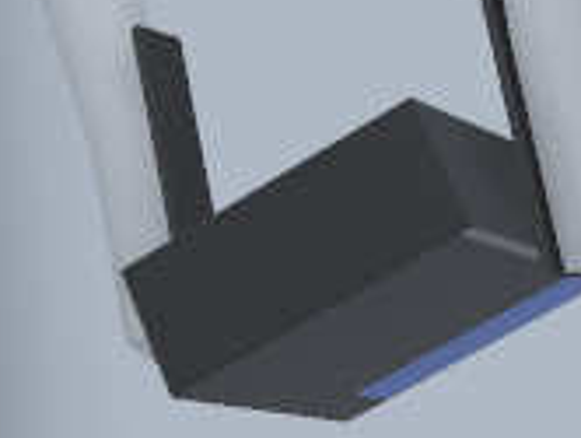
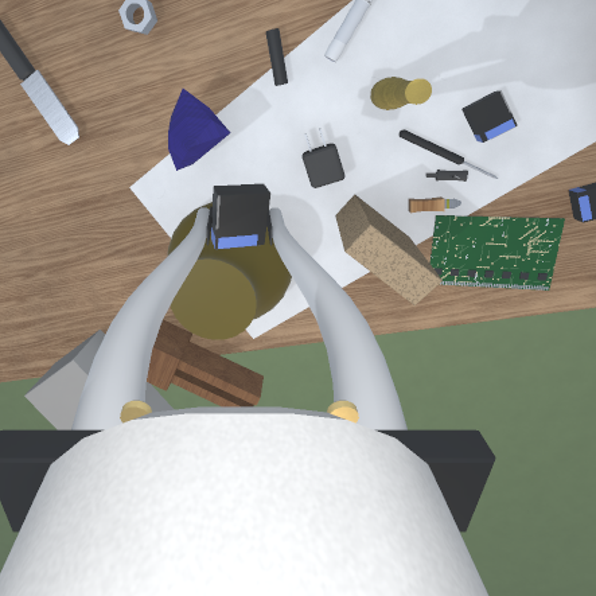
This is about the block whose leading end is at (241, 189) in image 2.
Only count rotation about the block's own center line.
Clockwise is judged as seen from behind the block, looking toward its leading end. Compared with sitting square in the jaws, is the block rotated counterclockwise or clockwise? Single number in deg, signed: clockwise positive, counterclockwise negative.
15.1

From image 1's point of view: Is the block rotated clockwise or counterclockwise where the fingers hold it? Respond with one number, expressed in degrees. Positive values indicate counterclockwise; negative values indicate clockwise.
15.1

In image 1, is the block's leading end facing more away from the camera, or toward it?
toward

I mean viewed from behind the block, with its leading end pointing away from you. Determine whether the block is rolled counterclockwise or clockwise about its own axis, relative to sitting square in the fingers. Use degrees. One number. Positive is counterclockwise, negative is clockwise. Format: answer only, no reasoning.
-15.1

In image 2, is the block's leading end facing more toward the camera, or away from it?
toward
